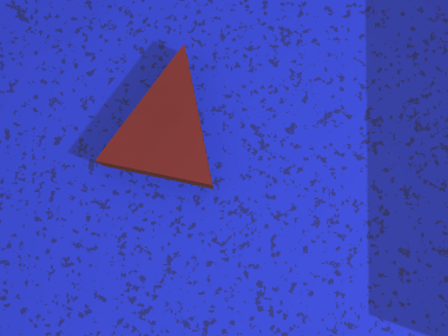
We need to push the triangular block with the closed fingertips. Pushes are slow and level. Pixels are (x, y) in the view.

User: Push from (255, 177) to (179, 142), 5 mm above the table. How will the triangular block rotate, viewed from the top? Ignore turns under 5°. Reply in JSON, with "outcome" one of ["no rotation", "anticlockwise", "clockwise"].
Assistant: {"outcome": "clockwise"}
